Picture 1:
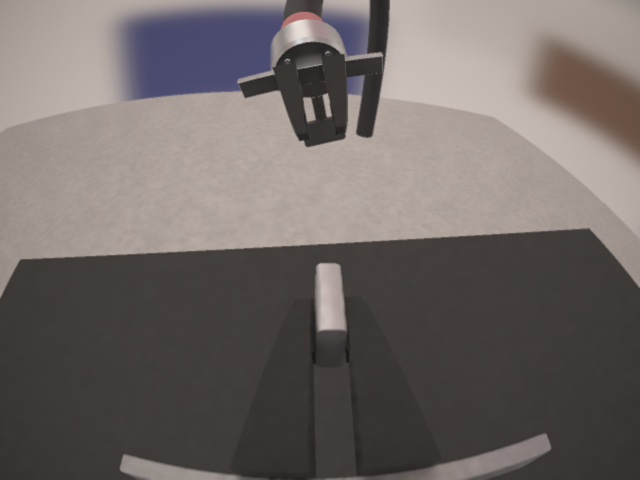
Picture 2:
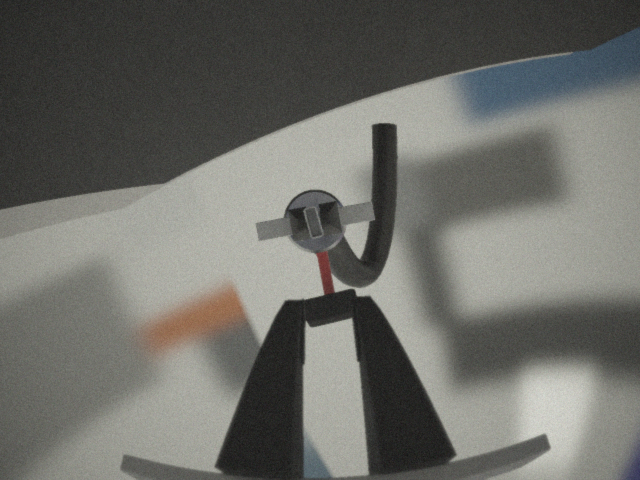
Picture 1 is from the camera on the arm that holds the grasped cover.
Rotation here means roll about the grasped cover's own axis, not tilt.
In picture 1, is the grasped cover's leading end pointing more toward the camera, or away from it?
Away
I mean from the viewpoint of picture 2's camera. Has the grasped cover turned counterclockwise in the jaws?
Yes
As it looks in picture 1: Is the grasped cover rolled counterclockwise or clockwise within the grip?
Clockwise
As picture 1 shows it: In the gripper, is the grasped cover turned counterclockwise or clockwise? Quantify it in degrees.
Clockwise, 5°
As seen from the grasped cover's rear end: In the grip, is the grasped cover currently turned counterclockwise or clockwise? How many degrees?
Clockwise, 5°
